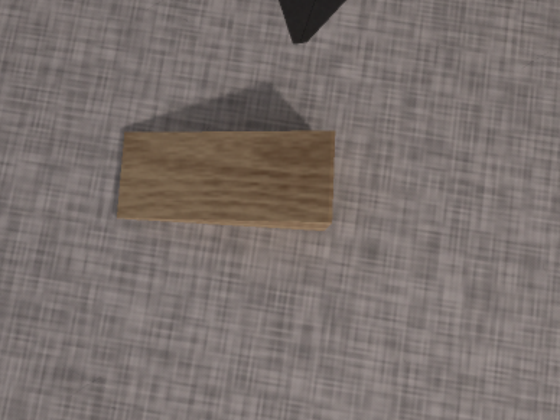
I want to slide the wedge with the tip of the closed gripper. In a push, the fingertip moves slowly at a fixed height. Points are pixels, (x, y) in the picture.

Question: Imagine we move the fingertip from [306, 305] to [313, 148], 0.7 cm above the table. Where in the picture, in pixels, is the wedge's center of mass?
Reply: [252, 179]

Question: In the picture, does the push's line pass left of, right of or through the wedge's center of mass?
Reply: Right of it

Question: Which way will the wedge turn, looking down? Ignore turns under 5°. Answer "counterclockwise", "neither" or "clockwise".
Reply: counterclockwise
